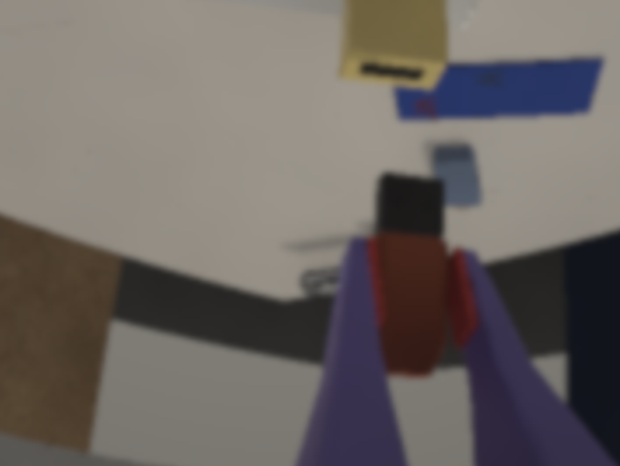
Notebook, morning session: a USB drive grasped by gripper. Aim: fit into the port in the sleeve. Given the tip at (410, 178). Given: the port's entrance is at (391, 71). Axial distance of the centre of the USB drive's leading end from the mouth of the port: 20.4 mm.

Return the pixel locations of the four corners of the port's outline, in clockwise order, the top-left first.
(362, 62), (426, 69), (420, 81), (357, 73)
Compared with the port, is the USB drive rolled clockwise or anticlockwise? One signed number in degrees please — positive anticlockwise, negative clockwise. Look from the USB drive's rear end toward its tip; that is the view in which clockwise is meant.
-6
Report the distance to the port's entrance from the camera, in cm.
15.7 cm
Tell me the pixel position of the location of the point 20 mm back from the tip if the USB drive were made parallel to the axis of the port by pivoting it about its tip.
(406, 283)
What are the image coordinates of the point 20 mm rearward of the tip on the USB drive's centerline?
(406, 283)
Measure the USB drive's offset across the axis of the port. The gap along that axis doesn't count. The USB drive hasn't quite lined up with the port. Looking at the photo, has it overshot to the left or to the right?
It has overshot to the right.
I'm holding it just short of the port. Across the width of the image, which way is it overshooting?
To the right.
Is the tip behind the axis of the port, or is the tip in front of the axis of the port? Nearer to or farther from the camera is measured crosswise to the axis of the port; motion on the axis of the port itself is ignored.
Behind
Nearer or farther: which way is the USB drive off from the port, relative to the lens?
Farther
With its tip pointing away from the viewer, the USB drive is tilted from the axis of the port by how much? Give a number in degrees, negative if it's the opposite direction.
0
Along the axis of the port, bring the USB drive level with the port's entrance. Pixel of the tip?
(412, 81)
